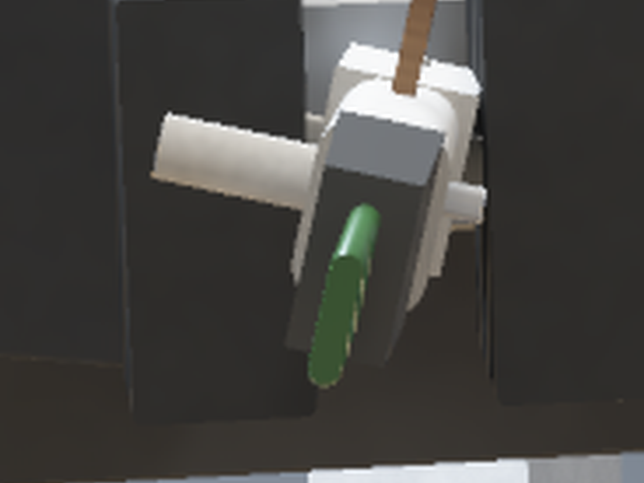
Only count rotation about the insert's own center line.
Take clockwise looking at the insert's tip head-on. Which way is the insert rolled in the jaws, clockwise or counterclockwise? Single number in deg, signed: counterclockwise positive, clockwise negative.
-15
